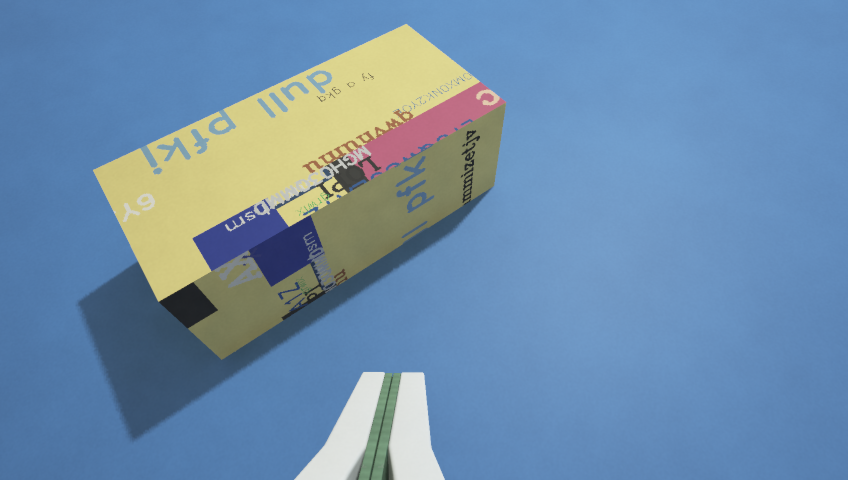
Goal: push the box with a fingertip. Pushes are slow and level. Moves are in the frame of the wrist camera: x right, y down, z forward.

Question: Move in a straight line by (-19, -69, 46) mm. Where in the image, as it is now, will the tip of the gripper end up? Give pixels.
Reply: (341, 127)

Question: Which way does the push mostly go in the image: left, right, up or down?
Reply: up

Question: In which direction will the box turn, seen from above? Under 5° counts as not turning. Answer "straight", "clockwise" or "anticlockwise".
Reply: anticlockwise
